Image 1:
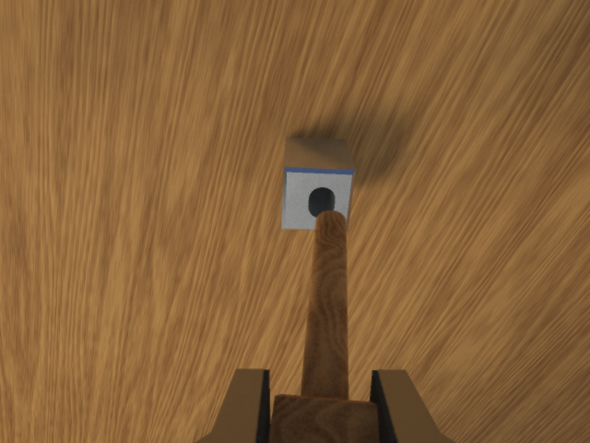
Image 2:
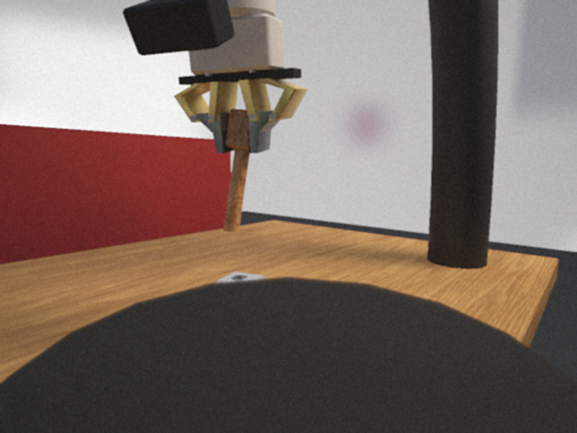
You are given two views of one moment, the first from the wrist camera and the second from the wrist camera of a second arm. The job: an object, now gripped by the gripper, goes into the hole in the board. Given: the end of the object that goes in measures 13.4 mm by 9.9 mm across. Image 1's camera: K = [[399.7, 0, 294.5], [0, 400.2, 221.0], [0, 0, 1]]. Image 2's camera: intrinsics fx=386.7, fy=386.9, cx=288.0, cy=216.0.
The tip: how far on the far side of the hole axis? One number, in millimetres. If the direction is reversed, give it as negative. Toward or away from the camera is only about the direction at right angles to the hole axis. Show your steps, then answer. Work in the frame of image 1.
Image 1: tip at [330, 227], hole at [321, 203]
Image 2: tip at [231, 230], hole at [239, 277]
Let g be the gap along the axis, d the offset away from image 1's camera, and s the offset to the right in image 1
s ≈ 2.1 mm
In image 1 it looks 8.0 mm out along the axis: 0.47 g + 0.89 d - 0.01 s = 8.0
In image 2 it looks 34.8 mm out along the axis: 0.96 g + 0.27 d + 0.09 s = 34.8
Solving: g = 39.4 mm, d = -11.8 mm
=> -11.8
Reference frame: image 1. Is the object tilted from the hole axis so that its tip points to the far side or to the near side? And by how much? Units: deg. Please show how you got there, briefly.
Tip at [330, 227]
50 mm back along its center line: [325, 366]
If it were straight, that would be at [347, 347]
The difference has a component of 19.3 px to the far side
At about 3.18 px/mm, that's 19.3 / 3.18 = 6.1 mm
Its rear end leans asin(6.1 / 50) = 7° that way, so its tip points to the near side
=> Near side, 7 degrees
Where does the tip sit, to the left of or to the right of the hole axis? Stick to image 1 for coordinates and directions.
Right
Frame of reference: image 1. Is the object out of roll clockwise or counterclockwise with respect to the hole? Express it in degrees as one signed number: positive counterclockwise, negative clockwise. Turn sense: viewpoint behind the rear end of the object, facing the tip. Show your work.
Across its tip, its midline runs from [315, 226] to [346, 227]
Matched to the hole, that would run from [315, 225] to [346, 228]
So it's rolled about 2° counterclockwise
=> 2
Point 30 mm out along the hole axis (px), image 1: [326, 241]
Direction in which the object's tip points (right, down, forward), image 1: [0.09, -0.61, 0.78]
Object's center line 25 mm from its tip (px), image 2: [235, 198]
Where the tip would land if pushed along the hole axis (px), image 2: [231, 281]
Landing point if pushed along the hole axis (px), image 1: [323, 177]
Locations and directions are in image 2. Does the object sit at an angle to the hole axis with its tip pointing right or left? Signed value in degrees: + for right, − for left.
-8
